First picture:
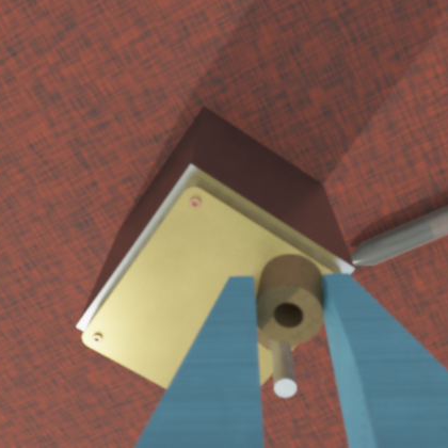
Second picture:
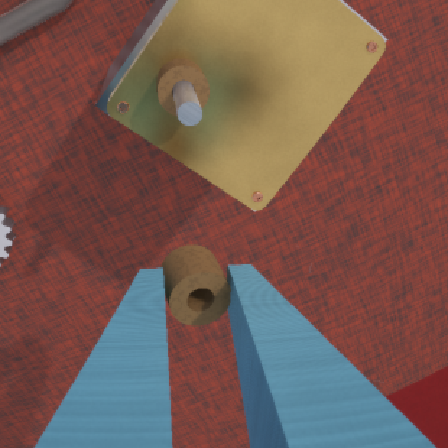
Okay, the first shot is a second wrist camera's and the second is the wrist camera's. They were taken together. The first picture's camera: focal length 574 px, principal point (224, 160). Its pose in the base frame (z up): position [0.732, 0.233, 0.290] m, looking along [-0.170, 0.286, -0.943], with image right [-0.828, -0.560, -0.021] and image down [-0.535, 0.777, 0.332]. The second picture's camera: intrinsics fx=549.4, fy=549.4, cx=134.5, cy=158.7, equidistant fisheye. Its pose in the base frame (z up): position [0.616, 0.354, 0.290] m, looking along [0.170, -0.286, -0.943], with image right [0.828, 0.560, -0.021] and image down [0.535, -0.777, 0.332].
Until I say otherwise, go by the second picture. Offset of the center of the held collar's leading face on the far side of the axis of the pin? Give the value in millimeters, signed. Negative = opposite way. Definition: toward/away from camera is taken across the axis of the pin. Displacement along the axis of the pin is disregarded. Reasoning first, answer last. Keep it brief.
The second picture: leading end at (188, 270), pin at (190, 113)
The first picture: leading end at (291, 280), pin at (285, 388)
Let g be the gap along the axis, d the offset away from the second picture's camera, and s the offset to the right in the second picture
s ≈ -8.3 mm
In the second picture it looks 43.1 mm out along the axis: 0.26 g + 0.96 d + 0.1 s = 43.1
In the first picture it looks -26.9 mm out along the axis: 0.66 g - 0.75 d + 0.06 s = -26.9
Solving: g = 9.2 mm, d = 43.3 mm
=> +43.3

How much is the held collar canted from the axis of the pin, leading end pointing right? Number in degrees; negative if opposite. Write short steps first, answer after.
Leading end at (188, 270)
10 mm back along its center line: (196, 288)
If it were straight, that would be at (191, 289)
The difference has a component of 5.0 px right
At about 3.65 px/mm, that's 5.0 / 3.65 = 1.4 mm
Its rear end leans asin(1.4 / 10) = 8° that way, so its leading end points left
=> -8
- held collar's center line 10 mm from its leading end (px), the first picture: (289, 301)
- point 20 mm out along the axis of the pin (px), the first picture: (291, 438)
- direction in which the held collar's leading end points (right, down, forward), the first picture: [0.16, -0.34, 0.93]
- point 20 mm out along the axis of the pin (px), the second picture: (196, 134)
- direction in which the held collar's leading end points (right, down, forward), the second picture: [-0.12, -0.32, 0.94]
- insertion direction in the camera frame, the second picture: [0.02, -0.33, 0.94]
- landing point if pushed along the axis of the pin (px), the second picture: (186, 254)
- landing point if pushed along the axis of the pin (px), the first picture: (288, 263)

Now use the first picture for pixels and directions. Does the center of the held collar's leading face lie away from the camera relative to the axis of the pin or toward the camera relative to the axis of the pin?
toward
